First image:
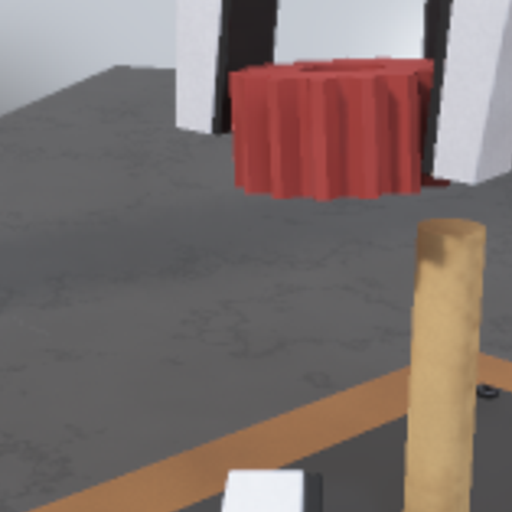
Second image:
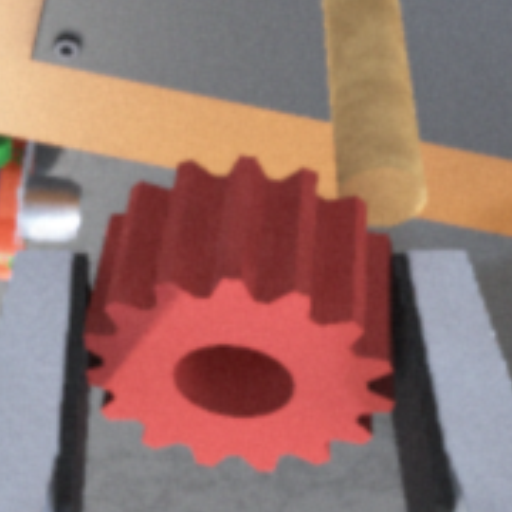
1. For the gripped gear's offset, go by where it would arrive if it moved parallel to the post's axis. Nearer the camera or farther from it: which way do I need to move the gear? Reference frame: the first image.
Nearer the camera.
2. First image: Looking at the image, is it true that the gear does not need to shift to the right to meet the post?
No
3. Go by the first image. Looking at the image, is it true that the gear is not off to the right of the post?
Yes
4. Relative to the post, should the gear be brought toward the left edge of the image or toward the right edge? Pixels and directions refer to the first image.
It should be brought toward the right edge.
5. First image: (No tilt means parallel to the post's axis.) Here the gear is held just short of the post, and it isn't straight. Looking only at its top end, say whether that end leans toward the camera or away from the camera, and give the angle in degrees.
Away from the camera, 4°
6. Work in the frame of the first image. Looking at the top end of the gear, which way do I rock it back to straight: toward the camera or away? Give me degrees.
Toward the camera, 4°
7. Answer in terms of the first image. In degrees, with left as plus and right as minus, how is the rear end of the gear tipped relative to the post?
+4°
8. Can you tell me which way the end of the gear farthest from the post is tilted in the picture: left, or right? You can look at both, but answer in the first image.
Left
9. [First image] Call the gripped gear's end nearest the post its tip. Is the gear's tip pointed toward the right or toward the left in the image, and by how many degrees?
Toward the right, 4°
